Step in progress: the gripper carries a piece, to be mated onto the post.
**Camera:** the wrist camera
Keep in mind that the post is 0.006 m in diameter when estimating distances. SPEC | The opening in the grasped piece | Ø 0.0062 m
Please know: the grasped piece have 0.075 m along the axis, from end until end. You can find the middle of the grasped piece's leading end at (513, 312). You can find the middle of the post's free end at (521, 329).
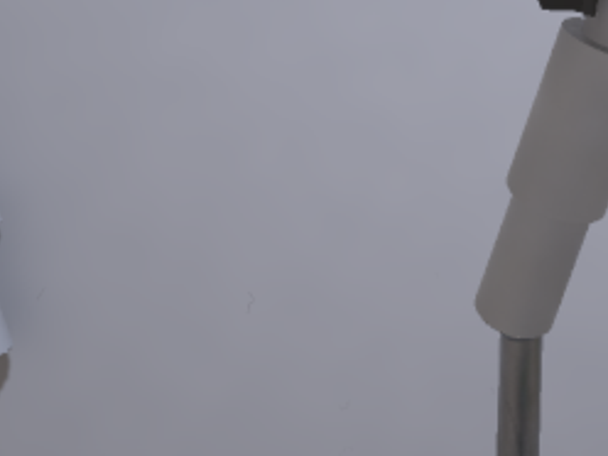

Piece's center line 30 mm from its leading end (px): (585, 113)
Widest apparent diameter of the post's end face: 43 px
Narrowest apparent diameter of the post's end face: 25 px
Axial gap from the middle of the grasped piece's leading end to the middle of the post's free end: 2.7 mm
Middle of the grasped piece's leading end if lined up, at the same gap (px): (522, 310)
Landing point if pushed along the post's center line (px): (513, 331)

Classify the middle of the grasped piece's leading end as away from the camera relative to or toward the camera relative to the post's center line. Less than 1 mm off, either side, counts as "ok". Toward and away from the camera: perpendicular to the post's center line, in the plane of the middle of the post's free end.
ok

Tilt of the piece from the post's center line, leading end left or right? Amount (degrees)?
Left, 17 deg
